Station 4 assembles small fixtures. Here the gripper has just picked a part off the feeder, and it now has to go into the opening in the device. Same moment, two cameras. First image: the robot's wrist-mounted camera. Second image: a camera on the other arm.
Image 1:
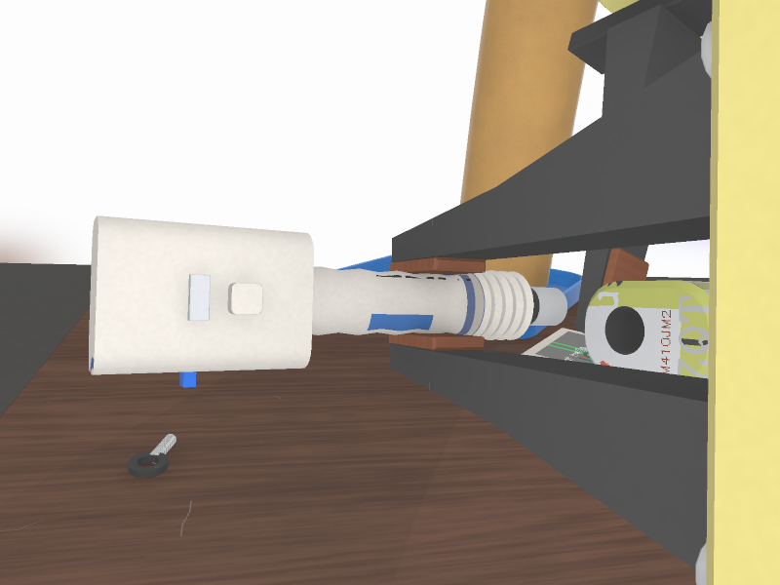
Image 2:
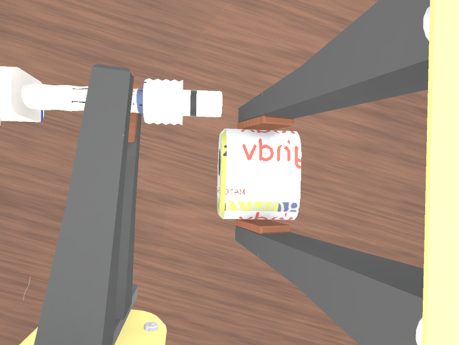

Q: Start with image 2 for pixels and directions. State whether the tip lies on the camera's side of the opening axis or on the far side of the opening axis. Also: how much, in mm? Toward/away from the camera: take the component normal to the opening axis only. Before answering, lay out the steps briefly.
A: Image 2: tip at [221, 104], opening at [219, 162]
Image 1: tip at [554, 306], opening at [624, 330]
Let g be the gap along the axis, d the offset away from image 2's camera, and s the offset downward in image 2
s ≈ -18.4 mm
In image 2 it looks 0.0 mm out along the axis: 1.0 g + 0.07 d + 0.01 s = 0.0
In image 1 it looks -5.1 mm across the axis (down is positive): 0.98 d + 0.18 s = -5.1
Solving: g = 0.3 mm, d = -1.8 mm
Final answer: camera's side, 1.8 mm
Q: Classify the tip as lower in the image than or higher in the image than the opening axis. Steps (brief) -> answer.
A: Tip at [221, 104], opening at [219, 162]
Gap along the axis ≈ 0.2 mm
Pushed straight in, it lands at [221, 104]
Its miss has a component of 58.1 px up in the image
Scale that way ≈ 3.17 px/mm
Offset = 58.1 / 3.17 = 18.3 mm
Final answer: higher
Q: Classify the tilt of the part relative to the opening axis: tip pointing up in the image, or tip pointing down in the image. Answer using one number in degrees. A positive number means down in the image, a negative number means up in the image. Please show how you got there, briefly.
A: Tip at [221, 104]
50 mm back along its center line: [54, 97]
If it were straight, that would be at [54, 97]
The difference has a component of 0.7 px down in the image
At about 3.4 px/mm, that's 0.7 / 3.4 = 0.2 mm
Its tail end leans asin(0.2 / 50) = 0° that way
Final answer: 0
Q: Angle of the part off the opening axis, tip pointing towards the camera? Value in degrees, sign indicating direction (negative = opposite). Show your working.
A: If it were straight, the part would be seen about 86° from end-on
It's seen about 86° from end-on
Its tail end leans 86 - 86 = 0°
Final answer: 0
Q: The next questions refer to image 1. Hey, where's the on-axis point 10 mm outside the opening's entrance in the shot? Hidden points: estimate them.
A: [585, 330]
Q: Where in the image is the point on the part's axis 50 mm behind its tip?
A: [337, 301]
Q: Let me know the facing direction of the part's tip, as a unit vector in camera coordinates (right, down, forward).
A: [0.87, 0.03, 0.49]
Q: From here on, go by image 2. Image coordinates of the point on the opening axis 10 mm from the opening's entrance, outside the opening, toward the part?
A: [188, 161]
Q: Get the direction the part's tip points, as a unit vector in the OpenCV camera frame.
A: [0.99, 0.02, 0.10]
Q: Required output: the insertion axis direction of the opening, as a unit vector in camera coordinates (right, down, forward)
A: [0.99, 0.03, 0.10]
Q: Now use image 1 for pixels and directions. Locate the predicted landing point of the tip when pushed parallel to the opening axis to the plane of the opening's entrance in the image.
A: [554, 306]
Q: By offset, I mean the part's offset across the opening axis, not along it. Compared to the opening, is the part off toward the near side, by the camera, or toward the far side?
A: Toward the far side, 17.9 mm.
